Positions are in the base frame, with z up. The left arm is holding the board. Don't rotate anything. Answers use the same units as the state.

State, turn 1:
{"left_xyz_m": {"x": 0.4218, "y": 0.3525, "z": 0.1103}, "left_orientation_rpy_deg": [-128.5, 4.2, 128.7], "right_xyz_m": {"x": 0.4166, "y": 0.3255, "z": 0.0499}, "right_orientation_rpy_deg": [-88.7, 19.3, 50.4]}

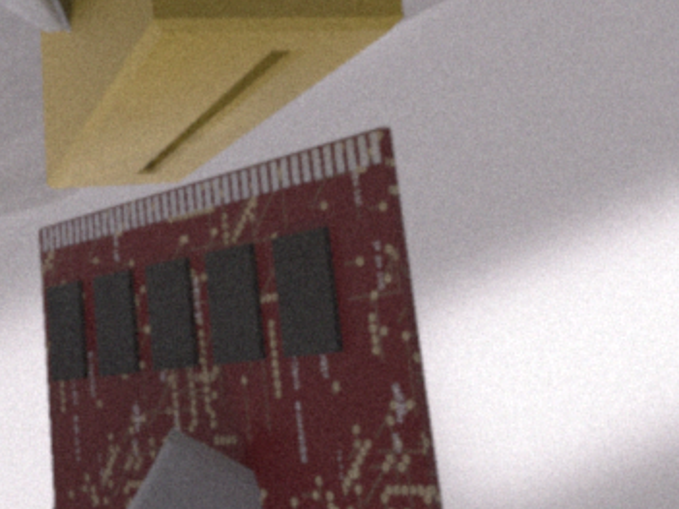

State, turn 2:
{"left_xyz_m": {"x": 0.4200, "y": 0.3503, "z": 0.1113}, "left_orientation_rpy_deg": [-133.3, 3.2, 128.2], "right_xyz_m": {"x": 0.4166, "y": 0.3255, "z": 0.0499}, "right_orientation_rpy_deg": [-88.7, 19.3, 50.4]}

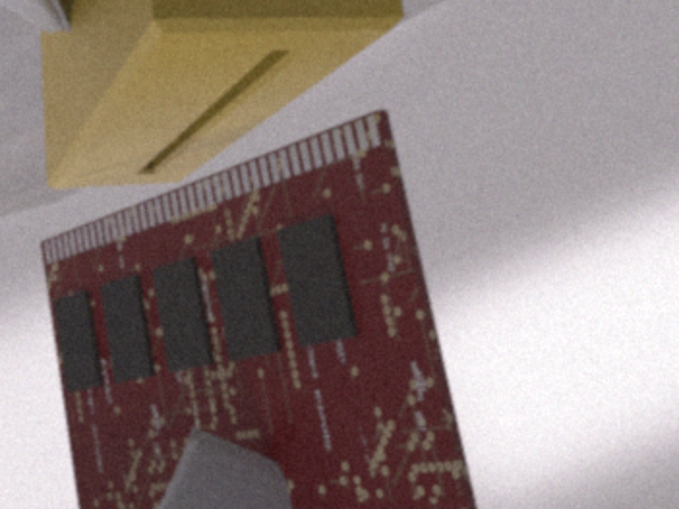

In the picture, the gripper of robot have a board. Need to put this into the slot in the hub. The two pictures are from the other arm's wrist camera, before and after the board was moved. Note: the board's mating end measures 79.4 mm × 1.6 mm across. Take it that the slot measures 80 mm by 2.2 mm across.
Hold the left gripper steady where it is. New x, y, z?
{"x": 0.4200, "y": 0.3503, "z": 0.1113}
